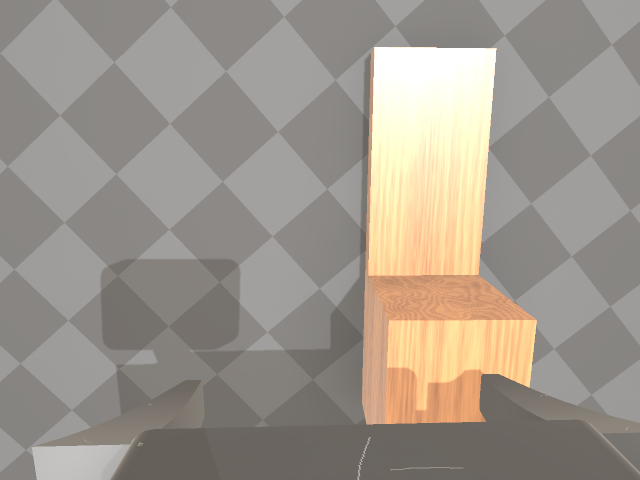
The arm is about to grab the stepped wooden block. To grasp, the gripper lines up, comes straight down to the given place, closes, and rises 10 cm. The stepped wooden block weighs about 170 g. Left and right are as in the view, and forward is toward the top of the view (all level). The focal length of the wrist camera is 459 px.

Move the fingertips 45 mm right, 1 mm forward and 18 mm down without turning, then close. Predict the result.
It's held firmly, and lifts cleanly.

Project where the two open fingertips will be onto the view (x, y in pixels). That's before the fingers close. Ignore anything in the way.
(338, 365) and (584, 360)

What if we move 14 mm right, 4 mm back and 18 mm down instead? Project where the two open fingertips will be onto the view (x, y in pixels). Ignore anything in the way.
(253, 381) and (498, 376)

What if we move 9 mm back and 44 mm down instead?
(228, 359) and (440, 355)
